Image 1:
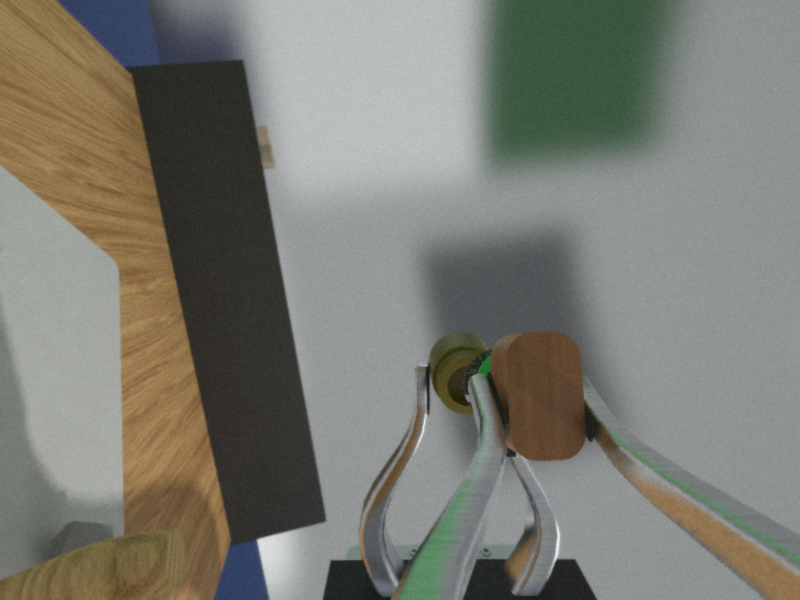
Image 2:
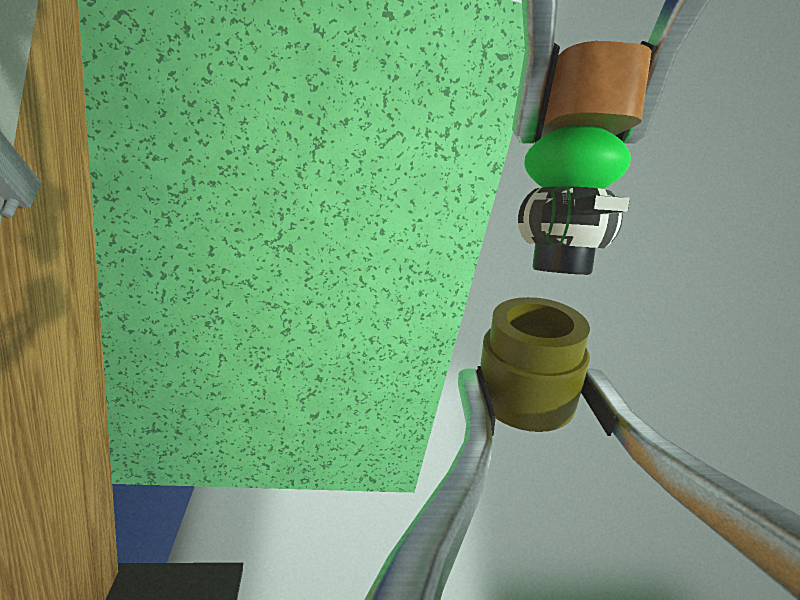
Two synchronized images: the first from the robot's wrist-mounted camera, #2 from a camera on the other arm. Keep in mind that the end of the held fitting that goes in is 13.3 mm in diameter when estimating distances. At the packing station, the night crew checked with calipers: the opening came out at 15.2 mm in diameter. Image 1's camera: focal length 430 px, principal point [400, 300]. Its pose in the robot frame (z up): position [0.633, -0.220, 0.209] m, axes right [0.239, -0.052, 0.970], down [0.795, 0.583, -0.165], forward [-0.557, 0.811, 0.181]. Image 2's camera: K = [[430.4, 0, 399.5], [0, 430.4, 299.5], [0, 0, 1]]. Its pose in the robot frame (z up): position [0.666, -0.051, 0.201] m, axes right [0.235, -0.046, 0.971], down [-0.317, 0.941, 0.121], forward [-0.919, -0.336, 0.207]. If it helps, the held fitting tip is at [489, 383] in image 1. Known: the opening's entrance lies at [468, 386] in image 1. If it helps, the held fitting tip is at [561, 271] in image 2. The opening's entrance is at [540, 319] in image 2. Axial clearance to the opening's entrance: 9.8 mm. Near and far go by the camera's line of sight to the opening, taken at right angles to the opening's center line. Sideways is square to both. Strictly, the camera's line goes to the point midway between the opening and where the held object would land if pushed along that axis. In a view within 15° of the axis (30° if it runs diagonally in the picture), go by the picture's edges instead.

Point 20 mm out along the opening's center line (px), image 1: [479, 414]
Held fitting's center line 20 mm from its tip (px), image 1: [510, 387]
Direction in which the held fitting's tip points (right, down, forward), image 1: [-0.08, 0.13, 0.99]
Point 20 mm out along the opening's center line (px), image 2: [555, 239]
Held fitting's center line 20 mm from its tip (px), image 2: [572, 184]
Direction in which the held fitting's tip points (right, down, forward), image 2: [-0.07, 0.99, 0.15]
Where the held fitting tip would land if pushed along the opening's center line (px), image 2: [554, 307]
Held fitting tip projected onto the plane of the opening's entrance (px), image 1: [483, 371]

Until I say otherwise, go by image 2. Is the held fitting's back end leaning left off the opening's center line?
Yes

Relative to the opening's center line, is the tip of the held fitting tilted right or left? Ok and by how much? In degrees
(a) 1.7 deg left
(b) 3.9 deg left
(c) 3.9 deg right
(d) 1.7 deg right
c

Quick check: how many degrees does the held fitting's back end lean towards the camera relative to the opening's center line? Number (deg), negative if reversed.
-21.0

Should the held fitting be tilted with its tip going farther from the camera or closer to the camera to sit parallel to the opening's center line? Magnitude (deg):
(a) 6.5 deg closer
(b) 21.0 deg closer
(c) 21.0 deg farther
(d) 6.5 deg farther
c

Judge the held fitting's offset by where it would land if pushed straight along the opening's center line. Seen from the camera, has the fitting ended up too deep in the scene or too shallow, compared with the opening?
Too deep

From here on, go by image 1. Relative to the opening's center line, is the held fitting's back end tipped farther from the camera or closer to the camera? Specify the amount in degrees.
17.7 deg closer
